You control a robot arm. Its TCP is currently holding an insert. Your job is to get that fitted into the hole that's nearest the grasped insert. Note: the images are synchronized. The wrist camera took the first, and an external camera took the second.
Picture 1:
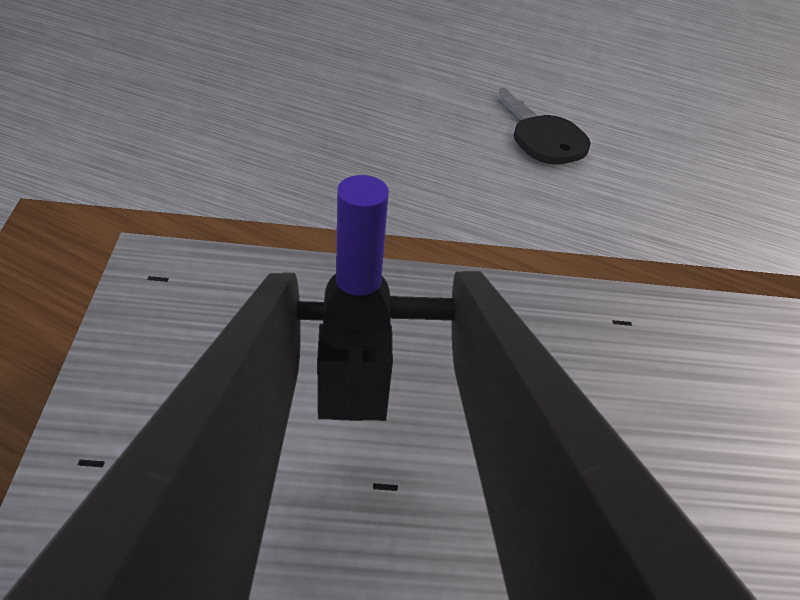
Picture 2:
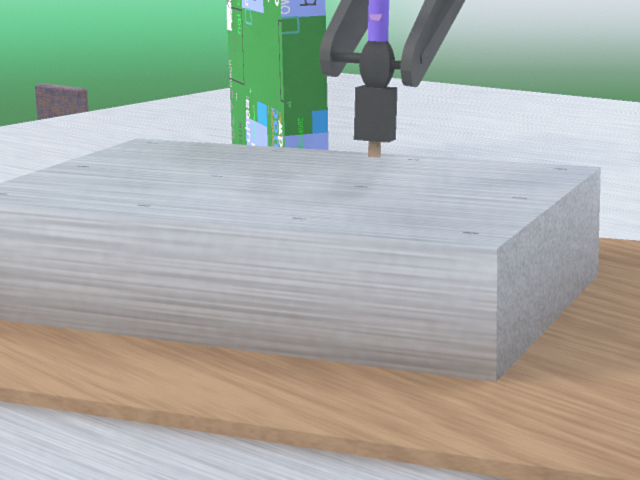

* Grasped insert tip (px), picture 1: [351, 419]
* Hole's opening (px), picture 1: [385, 487]
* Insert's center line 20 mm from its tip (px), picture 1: [355, 342]
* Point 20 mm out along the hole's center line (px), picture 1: [398, 417]
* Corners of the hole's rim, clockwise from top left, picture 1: [373, 483], [397, 485], [397, 491], [372, 489]
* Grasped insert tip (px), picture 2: [374, 157]
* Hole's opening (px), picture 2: [361, 186]
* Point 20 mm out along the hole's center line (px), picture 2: [360, 118]
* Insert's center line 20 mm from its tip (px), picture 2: [376, 86]
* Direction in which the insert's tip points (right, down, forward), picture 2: [-0.02, 0.98, 0.22]
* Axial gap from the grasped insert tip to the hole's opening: 10 mm
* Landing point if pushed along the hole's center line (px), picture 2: [374, 192]
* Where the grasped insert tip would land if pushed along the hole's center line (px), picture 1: [348, 453]
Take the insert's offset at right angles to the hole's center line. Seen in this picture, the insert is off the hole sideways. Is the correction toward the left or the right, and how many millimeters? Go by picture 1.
Toward the right, 7 mm
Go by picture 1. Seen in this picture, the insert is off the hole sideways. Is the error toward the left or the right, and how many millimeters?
Toward the left, 7 mm
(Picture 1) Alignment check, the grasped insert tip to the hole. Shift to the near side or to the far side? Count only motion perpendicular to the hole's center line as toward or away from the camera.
Near side
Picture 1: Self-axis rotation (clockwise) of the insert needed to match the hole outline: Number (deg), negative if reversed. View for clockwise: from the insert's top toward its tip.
3.2
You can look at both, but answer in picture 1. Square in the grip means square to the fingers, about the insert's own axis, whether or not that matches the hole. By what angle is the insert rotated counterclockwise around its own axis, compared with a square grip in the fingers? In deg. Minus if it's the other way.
-0.3
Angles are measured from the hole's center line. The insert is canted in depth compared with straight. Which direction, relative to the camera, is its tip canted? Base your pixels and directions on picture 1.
Away from the camera
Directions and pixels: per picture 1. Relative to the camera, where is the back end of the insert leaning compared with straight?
Toward the camera
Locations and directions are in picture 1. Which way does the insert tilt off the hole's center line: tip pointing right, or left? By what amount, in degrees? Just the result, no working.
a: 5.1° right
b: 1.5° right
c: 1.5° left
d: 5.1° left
b
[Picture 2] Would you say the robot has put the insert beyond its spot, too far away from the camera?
No
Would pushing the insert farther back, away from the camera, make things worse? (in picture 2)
No
